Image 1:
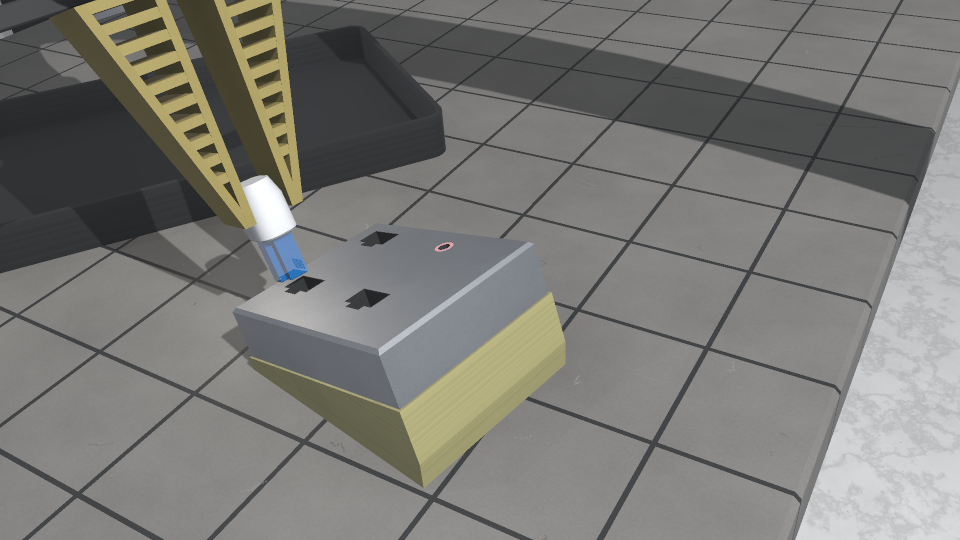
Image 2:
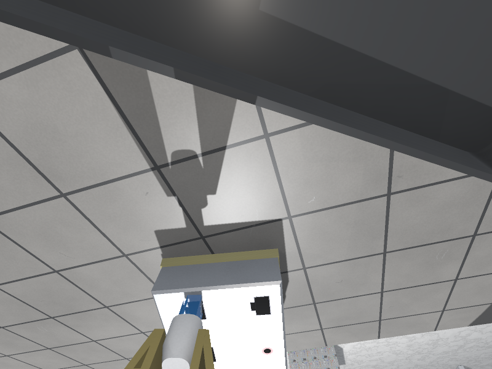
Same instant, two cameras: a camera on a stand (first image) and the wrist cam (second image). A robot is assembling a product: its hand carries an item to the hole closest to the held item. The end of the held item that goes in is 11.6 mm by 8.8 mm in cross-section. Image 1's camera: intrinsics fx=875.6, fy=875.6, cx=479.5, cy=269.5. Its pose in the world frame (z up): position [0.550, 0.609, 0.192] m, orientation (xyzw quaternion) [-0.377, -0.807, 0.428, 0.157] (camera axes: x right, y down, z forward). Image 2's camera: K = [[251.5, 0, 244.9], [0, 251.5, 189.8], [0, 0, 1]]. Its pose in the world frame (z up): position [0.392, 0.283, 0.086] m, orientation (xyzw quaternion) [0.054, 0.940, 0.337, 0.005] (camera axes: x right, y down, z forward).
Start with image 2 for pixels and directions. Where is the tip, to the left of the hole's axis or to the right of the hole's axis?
left
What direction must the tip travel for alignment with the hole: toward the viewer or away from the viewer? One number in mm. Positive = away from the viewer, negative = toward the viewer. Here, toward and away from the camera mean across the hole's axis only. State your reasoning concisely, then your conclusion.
Image 2: tip at (195,304), hole at (197,310)
Image 1: tip at (293,274), hole at (304,283)
Let g be the gap along the axis, d the offset away from image 2's camera, and s the offset to the right in image 2
s ≈ -1.5 mm
In image 2 it looks -2.5 mm out along the axis: 0.76 g + 0.65 d = -2.5
In image 1 it looks 4.2 mm out along the axis: 0.93 g - 0.35 d + 0.05 s = 4.2
Solving: g = 2.2 mm, d = -6.4 mm
=> 6.4
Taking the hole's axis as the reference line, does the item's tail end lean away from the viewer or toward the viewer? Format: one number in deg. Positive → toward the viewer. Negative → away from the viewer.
6
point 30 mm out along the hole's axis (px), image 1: (270,199)
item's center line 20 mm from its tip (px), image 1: (267,219)
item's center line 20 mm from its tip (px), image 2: (185,340)
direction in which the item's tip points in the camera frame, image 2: [0.01, -0.29, 0.96]
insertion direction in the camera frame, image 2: [0.00, -0.40, 0.92]
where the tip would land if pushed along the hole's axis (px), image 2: (196,301)
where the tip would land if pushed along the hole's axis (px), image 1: (295,280)
